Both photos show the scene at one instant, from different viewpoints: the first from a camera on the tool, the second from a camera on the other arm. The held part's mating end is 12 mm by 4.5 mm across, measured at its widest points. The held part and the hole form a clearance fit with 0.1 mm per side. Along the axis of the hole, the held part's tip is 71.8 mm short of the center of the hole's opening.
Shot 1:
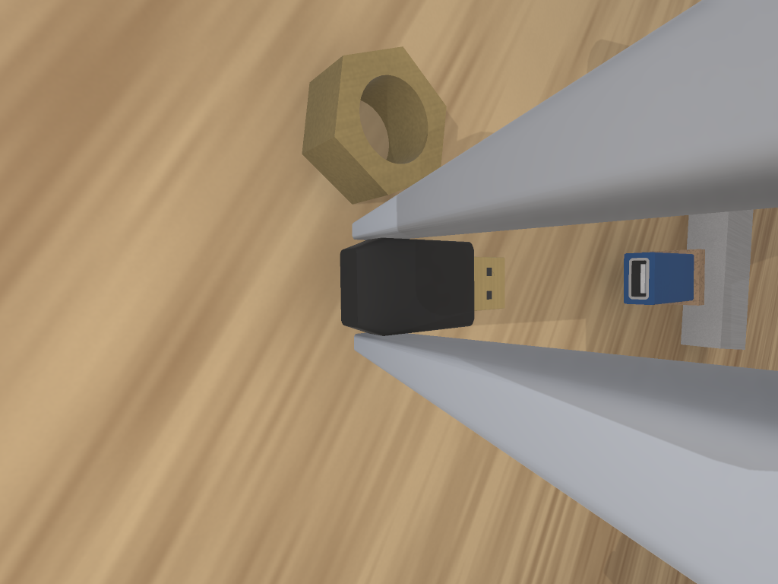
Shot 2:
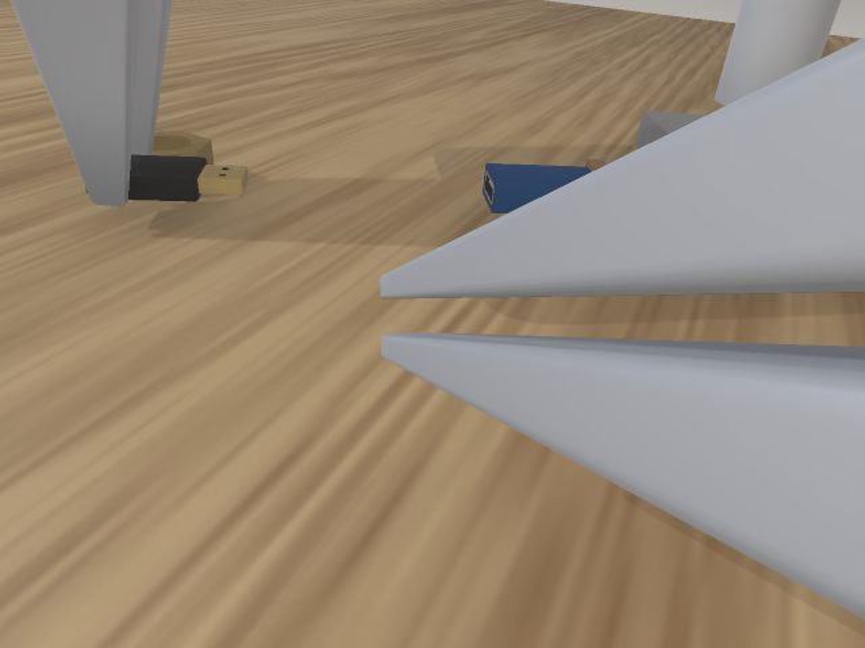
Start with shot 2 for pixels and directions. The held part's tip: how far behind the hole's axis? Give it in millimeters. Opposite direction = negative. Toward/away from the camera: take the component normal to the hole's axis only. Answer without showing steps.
0.0
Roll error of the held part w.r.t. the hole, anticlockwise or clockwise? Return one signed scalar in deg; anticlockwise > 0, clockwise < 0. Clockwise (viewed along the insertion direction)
0
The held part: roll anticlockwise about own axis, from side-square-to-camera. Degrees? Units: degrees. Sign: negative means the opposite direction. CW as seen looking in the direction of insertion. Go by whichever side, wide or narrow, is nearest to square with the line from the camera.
-20
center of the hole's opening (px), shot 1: (638, 278)
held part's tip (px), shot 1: (497, 282)
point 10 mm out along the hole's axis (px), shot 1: (624, 279)
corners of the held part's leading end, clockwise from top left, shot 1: (490, 258), (505, 257), (505, 308), (490, 307)
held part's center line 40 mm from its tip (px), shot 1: (355, 287)
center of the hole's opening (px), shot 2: (488, 187)
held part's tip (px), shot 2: (245, 180)
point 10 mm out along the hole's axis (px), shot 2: (456, 186)
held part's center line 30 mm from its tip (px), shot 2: (136, 176)
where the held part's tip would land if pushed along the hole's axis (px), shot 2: (488, 187)
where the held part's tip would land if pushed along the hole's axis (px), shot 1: (638, 278)
